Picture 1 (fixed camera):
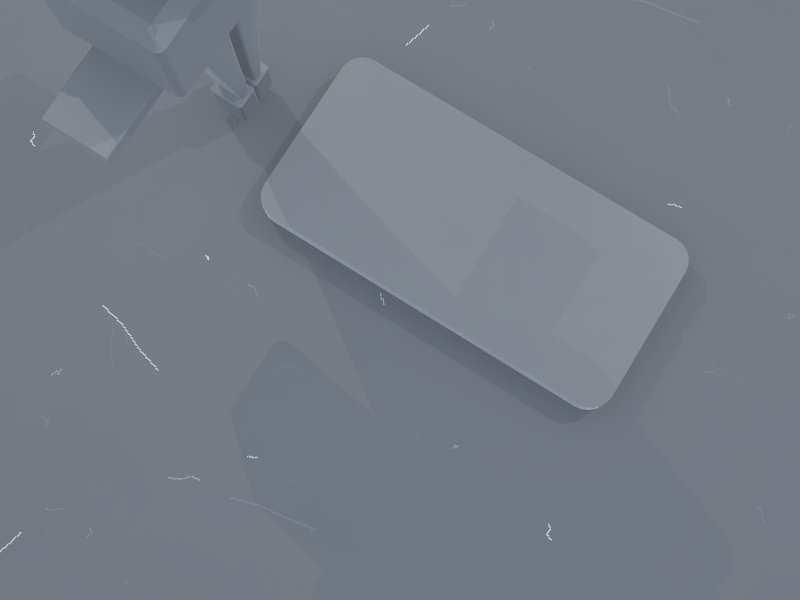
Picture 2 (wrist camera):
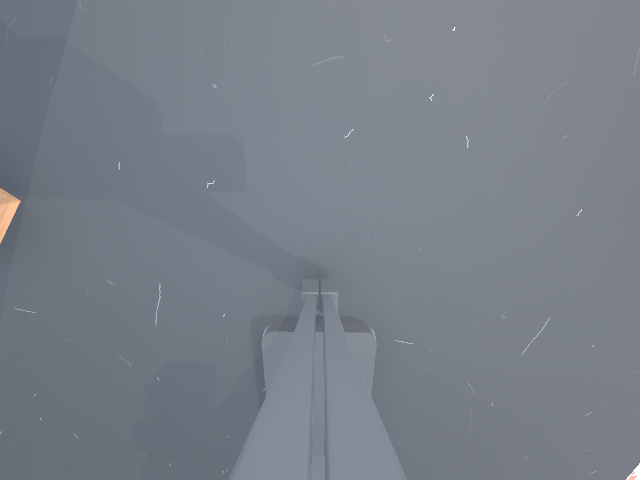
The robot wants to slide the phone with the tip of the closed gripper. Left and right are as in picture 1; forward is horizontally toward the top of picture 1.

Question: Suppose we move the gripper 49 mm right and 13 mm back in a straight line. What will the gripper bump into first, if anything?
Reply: The phone
